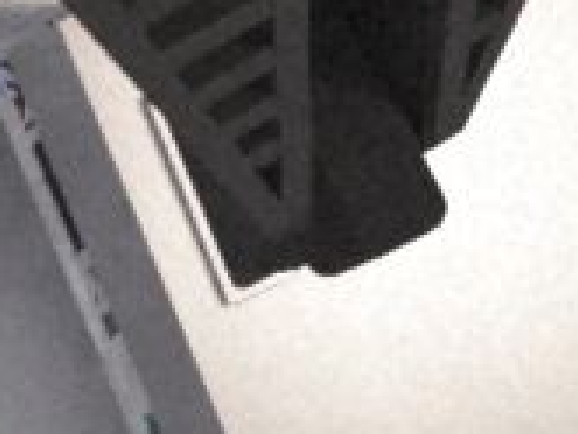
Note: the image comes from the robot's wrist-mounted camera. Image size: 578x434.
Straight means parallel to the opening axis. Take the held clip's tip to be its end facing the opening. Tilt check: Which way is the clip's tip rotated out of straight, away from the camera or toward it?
The tip is rotated 11.0° away from the camera.

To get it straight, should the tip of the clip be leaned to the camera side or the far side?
Lean it 11.0° to the camera side.

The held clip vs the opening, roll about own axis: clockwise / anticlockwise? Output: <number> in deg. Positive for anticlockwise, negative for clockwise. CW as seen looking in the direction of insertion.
1.9

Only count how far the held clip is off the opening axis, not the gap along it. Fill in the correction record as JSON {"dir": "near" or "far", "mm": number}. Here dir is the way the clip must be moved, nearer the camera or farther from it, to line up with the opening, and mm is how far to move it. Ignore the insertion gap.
{"dir": "far", "mm": 6.4}

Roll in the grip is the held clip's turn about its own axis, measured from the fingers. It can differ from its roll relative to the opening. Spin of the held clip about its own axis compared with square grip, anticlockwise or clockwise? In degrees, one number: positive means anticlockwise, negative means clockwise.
-4.3

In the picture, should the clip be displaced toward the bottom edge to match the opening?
Yes
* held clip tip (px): (243, 172)
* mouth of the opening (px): (223, 187)
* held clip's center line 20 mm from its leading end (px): (276, 141)
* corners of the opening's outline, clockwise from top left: (158, 103), (212, 80), (287, 269), (234, 293)
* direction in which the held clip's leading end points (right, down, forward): [-0.13, 0.17, 0.98]
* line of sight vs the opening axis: 20.2 degrees
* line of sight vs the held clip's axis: 12.5 degrees
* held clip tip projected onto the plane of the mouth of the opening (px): (173, 180)
